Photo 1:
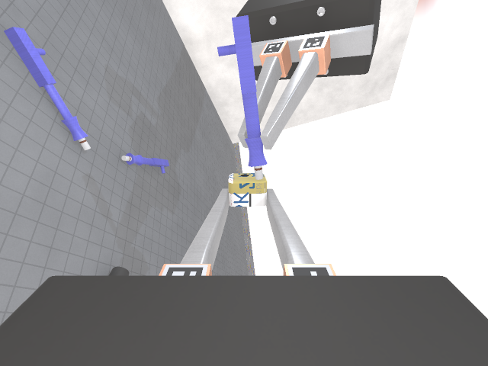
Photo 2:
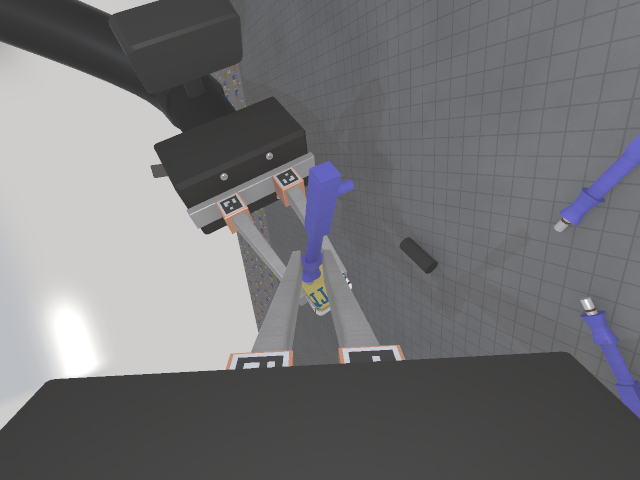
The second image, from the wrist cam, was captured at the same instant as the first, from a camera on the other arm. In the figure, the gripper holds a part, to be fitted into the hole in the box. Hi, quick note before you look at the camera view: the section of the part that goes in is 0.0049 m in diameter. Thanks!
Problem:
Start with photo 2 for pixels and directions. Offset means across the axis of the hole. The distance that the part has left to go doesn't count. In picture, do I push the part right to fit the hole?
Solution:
Yes
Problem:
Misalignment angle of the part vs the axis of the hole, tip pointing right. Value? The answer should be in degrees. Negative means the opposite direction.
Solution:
-5
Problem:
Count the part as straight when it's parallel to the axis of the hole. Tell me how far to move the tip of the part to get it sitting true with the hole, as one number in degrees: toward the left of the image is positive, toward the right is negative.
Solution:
-5°
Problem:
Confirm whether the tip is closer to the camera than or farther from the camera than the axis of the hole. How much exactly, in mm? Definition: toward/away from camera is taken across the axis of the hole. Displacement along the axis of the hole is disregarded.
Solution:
3.2 mm farther
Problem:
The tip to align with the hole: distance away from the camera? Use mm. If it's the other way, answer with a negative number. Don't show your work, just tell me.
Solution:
-3.2
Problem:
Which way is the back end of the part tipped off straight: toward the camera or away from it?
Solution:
The back end is tipped away from the camera.
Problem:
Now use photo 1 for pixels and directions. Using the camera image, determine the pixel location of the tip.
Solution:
(259, 178)
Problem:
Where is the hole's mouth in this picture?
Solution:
(244, 175)
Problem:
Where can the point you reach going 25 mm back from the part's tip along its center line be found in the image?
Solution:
(254, 138)
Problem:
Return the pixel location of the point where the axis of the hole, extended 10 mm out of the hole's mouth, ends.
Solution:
(244, 160)
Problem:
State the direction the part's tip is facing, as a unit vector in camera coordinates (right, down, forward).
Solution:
[0.13, 0.92, 0.37]
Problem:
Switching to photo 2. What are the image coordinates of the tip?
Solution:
(309, 281)
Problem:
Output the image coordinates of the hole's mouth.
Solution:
(332, 287)
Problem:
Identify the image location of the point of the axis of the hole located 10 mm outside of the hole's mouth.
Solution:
(333, 281)
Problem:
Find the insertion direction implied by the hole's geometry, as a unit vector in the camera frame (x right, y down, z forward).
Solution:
[-0.02, 0.42, 0.91]
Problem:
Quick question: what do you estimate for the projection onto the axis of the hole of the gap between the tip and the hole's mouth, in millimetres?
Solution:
0.5
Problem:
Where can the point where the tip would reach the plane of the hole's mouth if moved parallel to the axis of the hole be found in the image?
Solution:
(309, 281)
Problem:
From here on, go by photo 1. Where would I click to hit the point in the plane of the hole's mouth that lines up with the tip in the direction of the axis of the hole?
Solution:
(259, 179)
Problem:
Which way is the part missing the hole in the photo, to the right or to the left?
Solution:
It's missing it to the right.
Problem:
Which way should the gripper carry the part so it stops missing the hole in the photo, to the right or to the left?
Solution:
It should carry it to the left.
